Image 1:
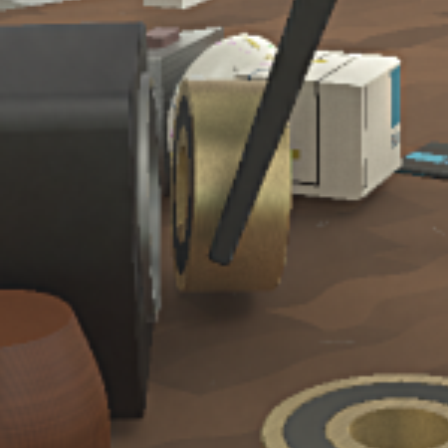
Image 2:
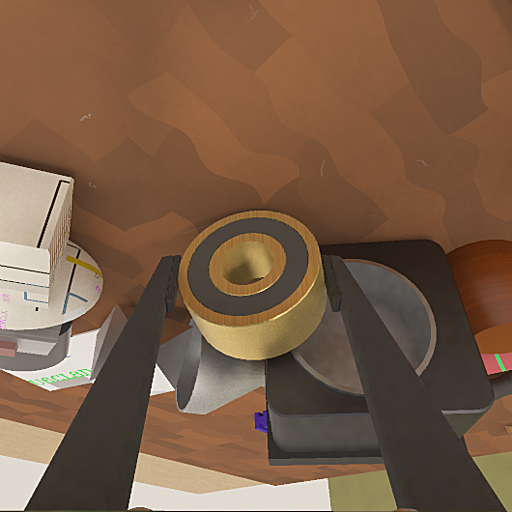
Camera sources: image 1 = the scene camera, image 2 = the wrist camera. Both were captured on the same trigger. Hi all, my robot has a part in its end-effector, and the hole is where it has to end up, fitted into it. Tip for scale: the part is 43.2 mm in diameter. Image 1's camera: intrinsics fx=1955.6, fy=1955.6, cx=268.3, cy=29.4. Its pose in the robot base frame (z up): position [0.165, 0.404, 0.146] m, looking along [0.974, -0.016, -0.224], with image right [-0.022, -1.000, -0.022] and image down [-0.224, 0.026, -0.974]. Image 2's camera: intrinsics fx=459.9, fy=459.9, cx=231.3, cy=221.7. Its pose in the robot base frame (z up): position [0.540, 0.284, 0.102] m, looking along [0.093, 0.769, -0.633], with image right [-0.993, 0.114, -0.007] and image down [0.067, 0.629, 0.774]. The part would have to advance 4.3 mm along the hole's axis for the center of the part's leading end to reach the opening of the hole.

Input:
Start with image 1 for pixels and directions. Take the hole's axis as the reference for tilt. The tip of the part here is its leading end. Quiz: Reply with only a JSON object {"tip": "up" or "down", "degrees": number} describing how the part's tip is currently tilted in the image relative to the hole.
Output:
{"tip": "up", "degrees": 2.2}
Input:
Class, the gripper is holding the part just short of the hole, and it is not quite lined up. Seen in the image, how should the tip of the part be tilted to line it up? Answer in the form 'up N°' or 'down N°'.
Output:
down 2.2°
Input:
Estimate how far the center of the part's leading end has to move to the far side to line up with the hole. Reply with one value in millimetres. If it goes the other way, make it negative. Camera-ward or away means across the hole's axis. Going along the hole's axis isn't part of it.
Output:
-31.2
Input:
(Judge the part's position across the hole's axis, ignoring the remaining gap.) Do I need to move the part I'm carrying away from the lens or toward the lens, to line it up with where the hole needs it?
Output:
I need to move it toward the lens.
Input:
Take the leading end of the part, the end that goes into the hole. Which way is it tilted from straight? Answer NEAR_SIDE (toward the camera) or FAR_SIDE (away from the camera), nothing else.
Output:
NEAR_SIDE
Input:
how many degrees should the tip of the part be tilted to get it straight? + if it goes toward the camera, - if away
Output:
-8.5°
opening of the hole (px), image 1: (154, 197)
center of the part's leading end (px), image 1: (182, 184)
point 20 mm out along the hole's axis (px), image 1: (261, 194)
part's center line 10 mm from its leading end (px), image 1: (230, 185)
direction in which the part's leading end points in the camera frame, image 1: [-0.99, -0.03, -0.16]
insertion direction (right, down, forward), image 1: [-1.00, 0.03, -0.02]
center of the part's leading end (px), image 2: (259, 297)
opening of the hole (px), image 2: (357, 319)
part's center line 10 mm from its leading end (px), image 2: (252, 279)
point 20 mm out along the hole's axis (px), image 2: (364, 286)
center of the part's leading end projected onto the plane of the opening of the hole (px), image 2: (260, 304)
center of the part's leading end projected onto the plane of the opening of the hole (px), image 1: (160, 184)
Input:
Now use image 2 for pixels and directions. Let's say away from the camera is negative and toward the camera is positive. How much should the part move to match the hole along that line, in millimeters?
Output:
+3.5 mm
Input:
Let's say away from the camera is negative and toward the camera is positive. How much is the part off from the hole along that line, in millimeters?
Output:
-3.5 mm
